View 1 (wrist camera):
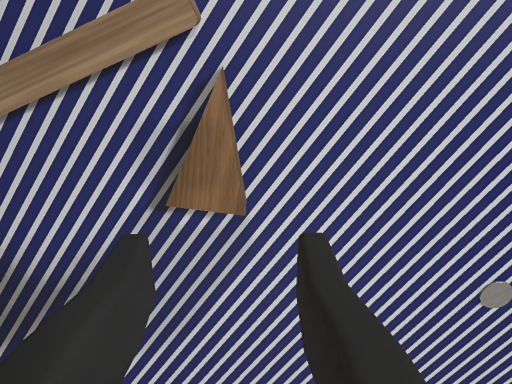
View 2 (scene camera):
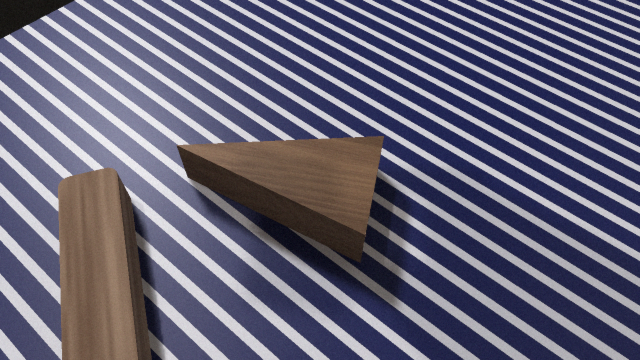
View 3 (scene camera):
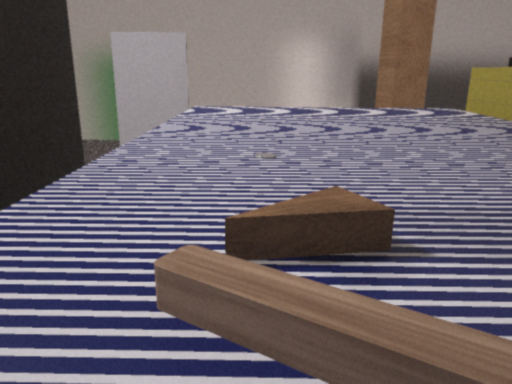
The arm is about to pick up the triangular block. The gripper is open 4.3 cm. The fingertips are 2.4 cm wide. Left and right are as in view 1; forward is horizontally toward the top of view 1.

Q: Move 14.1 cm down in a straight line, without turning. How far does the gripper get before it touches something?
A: About 13.3 cm
